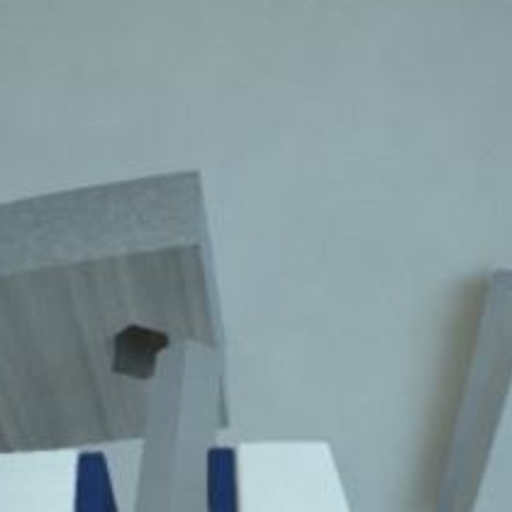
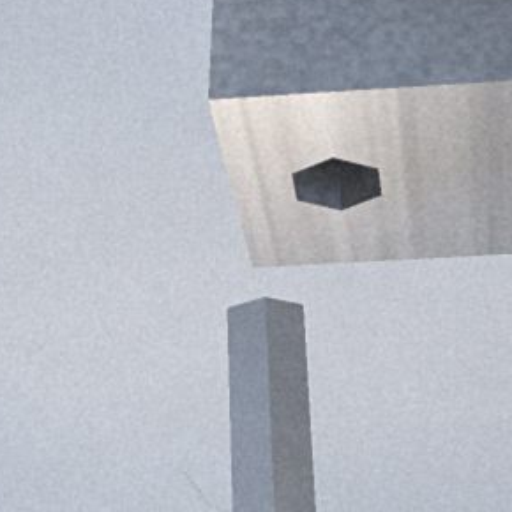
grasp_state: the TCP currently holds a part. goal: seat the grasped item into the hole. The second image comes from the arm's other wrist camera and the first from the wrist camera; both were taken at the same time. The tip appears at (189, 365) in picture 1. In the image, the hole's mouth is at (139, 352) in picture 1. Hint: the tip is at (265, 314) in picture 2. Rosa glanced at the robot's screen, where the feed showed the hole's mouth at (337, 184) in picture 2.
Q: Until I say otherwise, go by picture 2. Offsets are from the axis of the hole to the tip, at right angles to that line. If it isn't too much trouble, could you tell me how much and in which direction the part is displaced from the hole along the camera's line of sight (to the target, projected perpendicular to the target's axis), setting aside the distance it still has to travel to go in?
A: 5.3 mm away from the camera
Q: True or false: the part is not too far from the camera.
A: False
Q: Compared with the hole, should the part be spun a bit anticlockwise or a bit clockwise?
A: anticlockwise
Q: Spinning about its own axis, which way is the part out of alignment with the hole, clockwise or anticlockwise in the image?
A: It's out clockwise.
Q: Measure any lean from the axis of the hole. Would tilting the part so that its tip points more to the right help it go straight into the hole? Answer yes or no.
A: yes
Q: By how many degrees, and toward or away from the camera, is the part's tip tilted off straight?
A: 3 degrees, toward the camera.
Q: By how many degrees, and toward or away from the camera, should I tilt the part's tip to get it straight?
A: 3 degrees, away from the camera.
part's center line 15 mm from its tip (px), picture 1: (180, 454)
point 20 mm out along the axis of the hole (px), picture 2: (341, 396)
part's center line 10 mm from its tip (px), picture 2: (270, 425)
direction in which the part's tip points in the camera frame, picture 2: [-0.05, -0.81, 0.59]
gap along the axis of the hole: 9.9 mm
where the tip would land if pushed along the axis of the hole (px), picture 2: (266, 215)
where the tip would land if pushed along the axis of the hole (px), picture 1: (189, 314)
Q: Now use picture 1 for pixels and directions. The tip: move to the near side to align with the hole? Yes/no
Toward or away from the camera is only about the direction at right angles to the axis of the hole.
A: no
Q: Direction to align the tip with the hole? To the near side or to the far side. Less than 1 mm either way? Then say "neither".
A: far side
